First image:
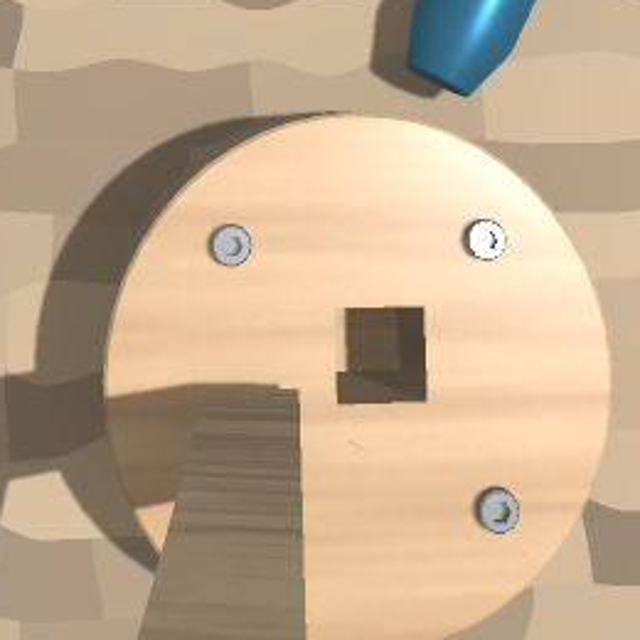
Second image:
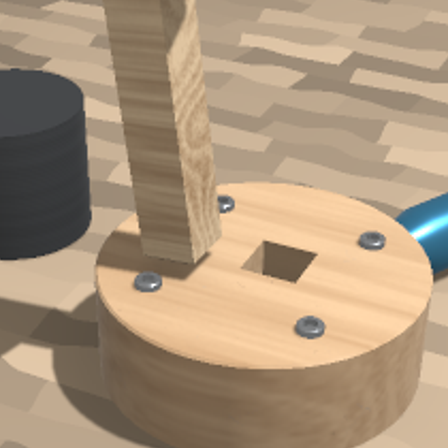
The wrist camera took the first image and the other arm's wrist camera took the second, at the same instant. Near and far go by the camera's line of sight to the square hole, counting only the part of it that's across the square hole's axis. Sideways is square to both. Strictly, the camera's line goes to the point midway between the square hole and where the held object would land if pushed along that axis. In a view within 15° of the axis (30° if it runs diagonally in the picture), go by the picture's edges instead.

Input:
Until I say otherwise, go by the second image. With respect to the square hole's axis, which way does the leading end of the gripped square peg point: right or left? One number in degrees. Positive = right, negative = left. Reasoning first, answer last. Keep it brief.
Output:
Leading end at [183, 248]
30 mm back along its center line: [158, 67]
If it were straight, that would be at [181, 70]
The difference has a component of 23.2 px left
At about 6.94 px/mm, that's 23.2 / 6.94 = 3.3 mm
Its tail end leans asin(3.3 / 30) = 6° that way, so its leading end points right
Answer: +6
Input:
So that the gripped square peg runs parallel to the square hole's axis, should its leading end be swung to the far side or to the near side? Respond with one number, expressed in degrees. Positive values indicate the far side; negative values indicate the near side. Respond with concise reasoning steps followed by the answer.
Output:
If it were straight, the gripped square peg would be seen about 58° from end-on
It's seen about 61° from end-on
Its tail end leans 61 - 58 = 3° to the far side, so its leading end points to the near side
Answer: +3
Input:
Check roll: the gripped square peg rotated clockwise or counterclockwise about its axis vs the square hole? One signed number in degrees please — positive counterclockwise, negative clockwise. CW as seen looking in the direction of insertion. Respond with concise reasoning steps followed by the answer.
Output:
Across its leading end, its midline runs from [161, 244] to [205, 252]
Matched to the square hole, that would run from [160, 244] to [206, 251]
So it's rolled about 2° clockwise
Answer: -2
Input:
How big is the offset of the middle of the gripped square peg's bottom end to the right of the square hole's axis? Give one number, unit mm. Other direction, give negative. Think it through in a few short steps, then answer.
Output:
Leading end at [183, 248], square hole at [279, 261]
Gap along the axis ≈ 2.4 mm
Pushed straight in, it lands at [183, 261]
Its miss has a component of 95.7 px left
Scale that way ≈ 6.26 px/mm
Offset = 95.7 / 6.26 = 15.3 mm
Answer: -15.3
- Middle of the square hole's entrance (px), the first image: [380, 354]
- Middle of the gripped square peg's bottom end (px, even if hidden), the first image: [252, 434]
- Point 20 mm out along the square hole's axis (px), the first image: [425, 405]
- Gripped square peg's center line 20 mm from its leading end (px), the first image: [244, 507]
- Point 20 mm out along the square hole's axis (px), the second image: [284, 148]
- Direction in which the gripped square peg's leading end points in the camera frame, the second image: [0.11, 0.81, 0.57]
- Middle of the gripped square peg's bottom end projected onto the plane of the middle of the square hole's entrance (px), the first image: [250, 428]
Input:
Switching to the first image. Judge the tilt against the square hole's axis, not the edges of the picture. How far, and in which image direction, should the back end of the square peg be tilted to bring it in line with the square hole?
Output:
6° to the right
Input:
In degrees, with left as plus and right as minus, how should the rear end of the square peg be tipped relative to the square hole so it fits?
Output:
-6°
